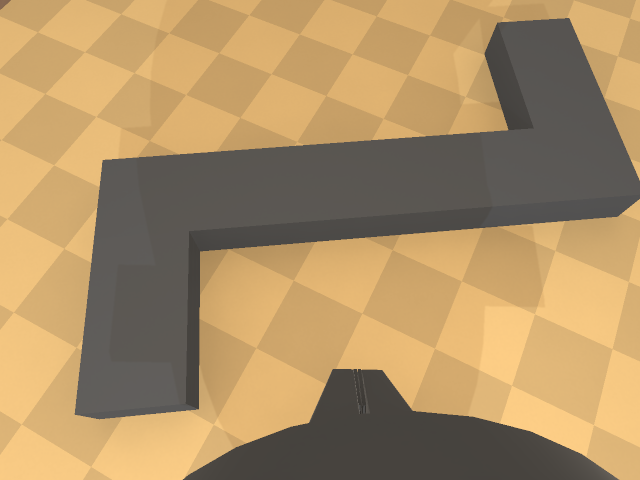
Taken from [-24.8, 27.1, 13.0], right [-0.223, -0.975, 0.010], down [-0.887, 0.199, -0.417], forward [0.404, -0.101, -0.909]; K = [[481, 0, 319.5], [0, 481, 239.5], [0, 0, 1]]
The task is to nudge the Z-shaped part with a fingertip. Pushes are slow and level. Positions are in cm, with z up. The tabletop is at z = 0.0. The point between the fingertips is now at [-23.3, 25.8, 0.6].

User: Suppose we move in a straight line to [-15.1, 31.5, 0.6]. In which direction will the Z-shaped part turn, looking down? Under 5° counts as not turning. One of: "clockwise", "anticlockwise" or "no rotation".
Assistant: clockwise

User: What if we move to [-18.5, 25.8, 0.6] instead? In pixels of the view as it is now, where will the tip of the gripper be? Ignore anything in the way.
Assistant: [314, 215]
